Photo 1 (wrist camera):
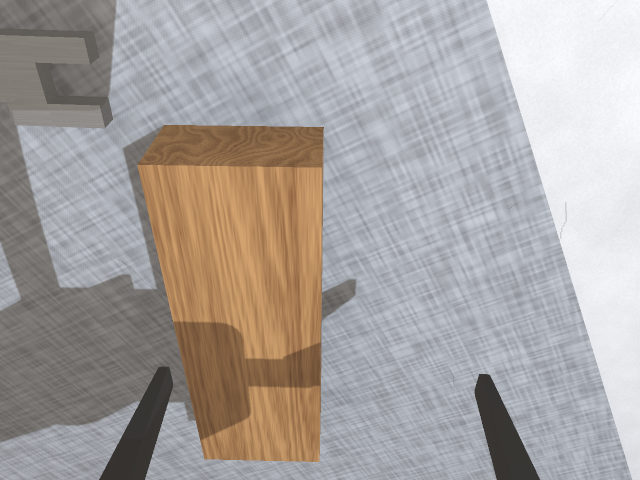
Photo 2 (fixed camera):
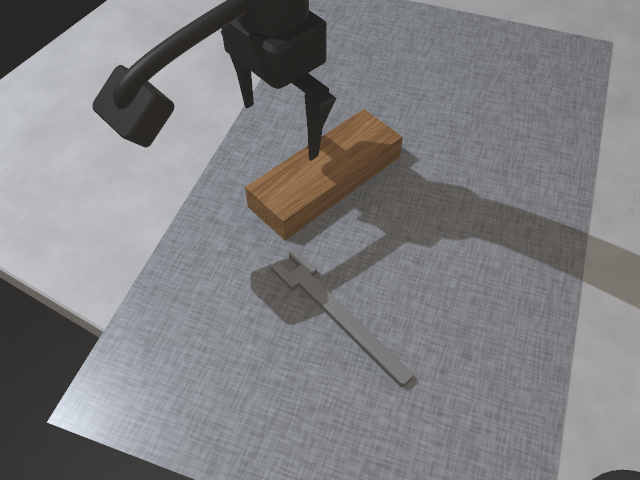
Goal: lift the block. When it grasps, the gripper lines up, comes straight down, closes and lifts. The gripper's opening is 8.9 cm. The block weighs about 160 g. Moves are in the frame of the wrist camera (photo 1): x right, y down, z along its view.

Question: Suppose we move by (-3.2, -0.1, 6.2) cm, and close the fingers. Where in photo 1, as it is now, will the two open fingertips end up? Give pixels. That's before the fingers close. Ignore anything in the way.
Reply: (136, 332) and (352, 337)

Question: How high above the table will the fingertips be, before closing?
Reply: 1.9 cm

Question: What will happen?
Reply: It's held firmly, and lifts cleanly.

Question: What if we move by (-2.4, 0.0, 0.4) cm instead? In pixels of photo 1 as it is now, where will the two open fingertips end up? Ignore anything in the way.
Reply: (95, 371) and (392, 378)

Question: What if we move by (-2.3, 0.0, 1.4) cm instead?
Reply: (112, 363) and (390, 369)
